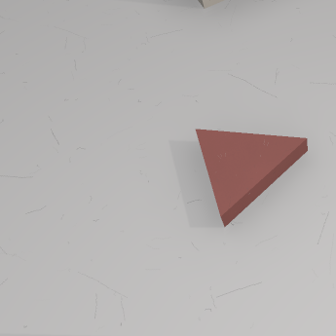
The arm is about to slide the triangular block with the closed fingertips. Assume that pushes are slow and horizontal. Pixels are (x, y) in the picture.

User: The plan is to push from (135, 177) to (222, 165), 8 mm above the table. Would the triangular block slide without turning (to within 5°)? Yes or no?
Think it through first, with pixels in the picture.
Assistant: In the picture, it goes mostly right.
The center of mass is at (242, 165).
The push's line passes through the center of mass.
Pushing right, through the center of mass, slides it with almost no turn.
Answer: Yes
